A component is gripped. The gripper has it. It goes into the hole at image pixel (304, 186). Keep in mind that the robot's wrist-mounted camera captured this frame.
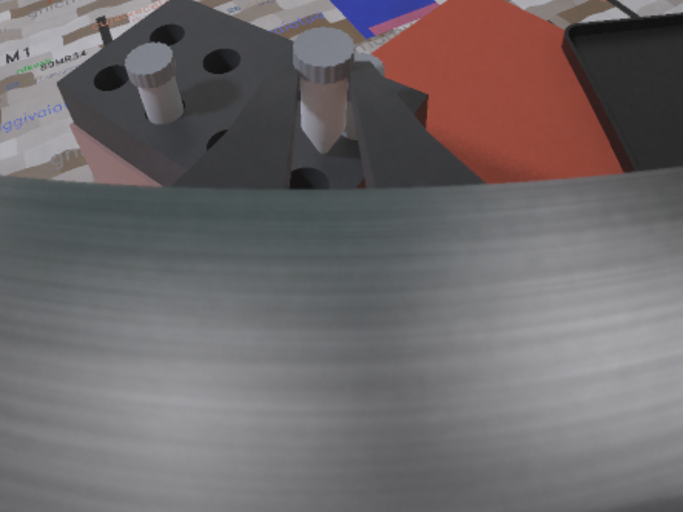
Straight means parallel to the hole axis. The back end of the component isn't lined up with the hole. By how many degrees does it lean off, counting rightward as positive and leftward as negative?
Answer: +3°
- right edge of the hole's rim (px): (329, 183)
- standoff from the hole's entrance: 0.0023 m
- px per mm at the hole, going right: 3.6
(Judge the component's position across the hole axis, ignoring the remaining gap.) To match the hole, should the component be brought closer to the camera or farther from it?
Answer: Closer
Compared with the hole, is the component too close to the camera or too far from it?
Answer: Too far
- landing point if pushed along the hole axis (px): (324, 154)
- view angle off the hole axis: 38°
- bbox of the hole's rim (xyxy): [280, 167, 329, 206]
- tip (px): (323, 149)
